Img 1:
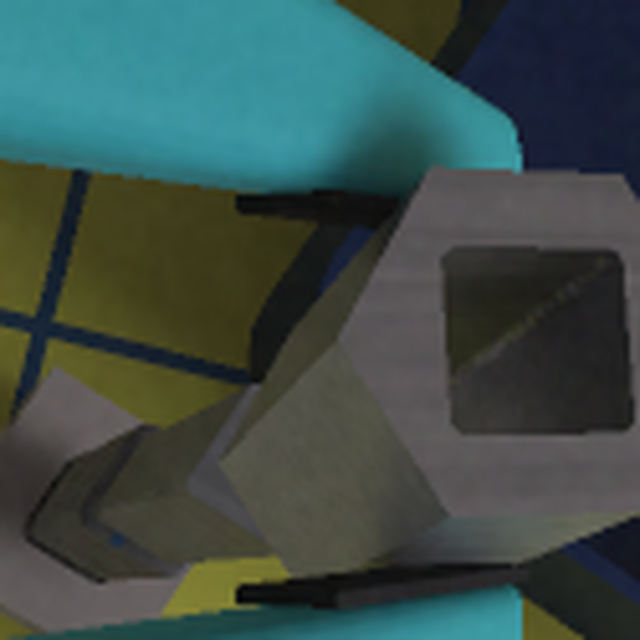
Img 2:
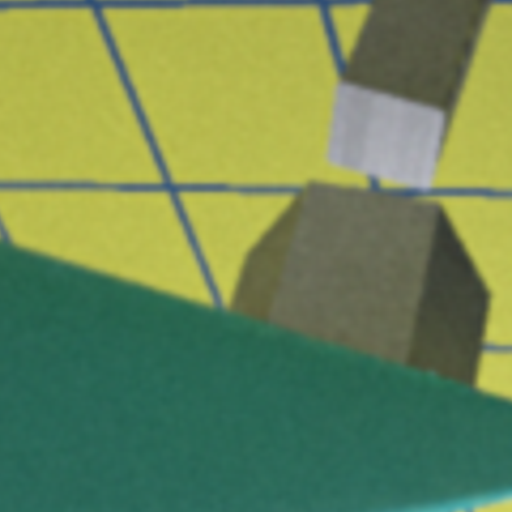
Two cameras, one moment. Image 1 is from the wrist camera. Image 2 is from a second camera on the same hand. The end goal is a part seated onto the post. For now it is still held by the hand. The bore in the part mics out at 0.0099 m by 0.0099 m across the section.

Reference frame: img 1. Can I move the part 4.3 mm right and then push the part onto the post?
Not yet. That move goes the wrong way. Tilt the part's tail end 6° down in the image, pivoting on its leading end. Turn it 34° clockwise, as seen from its tail end. Shift the part 4.3 mm left. Then push it straight on.
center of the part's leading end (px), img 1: [372, 461]
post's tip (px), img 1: [273, 469]
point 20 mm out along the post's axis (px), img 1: [336, 452]
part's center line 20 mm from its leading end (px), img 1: [447, 406]
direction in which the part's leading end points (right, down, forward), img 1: [-0.37, 0.19, 0.91]
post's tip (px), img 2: [384, 137]
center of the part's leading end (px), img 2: [369, 271]
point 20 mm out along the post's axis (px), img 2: [322, 302]
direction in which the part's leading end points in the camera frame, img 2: [0.10, -0.75, 0.66]
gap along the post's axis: 12.1 mm
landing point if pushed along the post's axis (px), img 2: [403, 175]
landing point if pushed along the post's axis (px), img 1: [331, 471]
